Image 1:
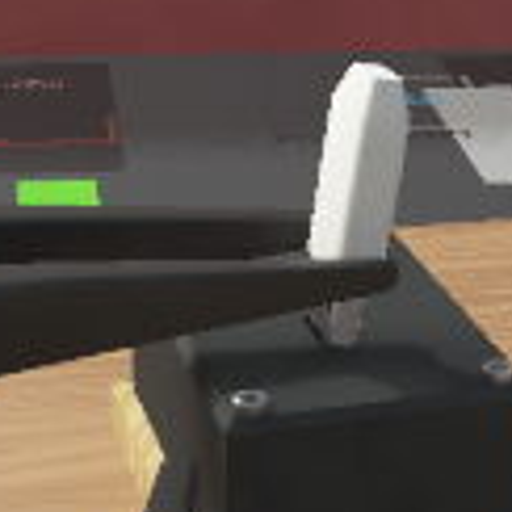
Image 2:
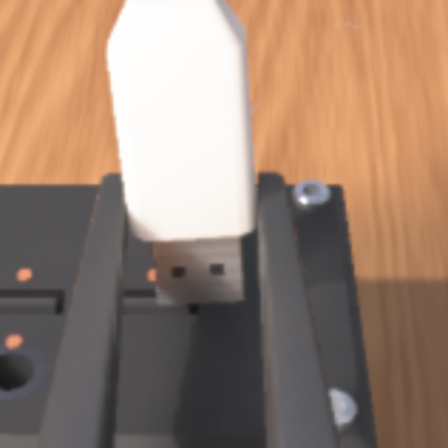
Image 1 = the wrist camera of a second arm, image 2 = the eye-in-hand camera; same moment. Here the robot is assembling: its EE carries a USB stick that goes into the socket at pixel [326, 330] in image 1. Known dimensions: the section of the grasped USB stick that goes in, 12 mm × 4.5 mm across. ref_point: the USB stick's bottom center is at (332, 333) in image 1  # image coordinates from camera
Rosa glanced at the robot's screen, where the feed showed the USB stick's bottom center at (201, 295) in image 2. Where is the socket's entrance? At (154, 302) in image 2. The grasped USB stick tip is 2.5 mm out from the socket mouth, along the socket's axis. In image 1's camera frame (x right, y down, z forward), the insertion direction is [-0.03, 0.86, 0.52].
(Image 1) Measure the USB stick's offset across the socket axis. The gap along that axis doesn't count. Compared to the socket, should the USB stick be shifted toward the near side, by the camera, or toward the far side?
Toward the far side, 7 mm.
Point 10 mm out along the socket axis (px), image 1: (328, 277)
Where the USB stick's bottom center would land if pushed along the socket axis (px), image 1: (331, 347)
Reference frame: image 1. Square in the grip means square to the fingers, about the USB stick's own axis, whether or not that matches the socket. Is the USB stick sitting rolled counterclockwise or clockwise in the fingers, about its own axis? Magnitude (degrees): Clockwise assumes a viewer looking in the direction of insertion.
0°
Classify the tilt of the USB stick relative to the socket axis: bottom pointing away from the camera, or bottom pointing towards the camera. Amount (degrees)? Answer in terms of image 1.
Towards, 7°
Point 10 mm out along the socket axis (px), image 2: (152, 250)
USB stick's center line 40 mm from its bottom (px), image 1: (372, 100)
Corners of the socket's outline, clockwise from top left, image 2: (111, 289), (198, 289), (198, 315), (109, 314)
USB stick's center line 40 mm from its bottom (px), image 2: (175, 30)
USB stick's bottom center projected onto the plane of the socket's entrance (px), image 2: (201, 308)
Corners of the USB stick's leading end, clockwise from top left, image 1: (309, 321), (333, 322), (355, 347), (330, 346)
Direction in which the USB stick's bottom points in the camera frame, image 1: [-0.16, 0.90, 0.40]
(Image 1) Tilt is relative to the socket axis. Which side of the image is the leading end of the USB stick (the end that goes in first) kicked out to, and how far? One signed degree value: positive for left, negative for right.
8°
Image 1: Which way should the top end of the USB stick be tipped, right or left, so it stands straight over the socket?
It should be tipped left.
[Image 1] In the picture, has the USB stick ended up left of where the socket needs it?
No
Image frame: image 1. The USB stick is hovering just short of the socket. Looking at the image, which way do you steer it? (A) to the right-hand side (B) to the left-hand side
B
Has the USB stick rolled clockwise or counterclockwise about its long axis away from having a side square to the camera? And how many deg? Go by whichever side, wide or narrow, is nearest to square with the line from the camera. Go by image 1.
Can't tell exactly from this view: somewhere between 1° clockwise and 27° counterclockwise. I'd look again from closer, or from another side.
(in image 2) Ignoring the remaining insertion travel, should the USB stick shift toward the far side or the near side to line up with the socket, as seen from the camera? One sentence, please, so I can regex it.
It should shift toward the far side.
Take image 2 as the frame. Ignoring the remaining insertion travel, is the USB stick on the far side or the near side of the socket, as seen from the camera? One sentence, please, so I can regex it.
It is on the near side.
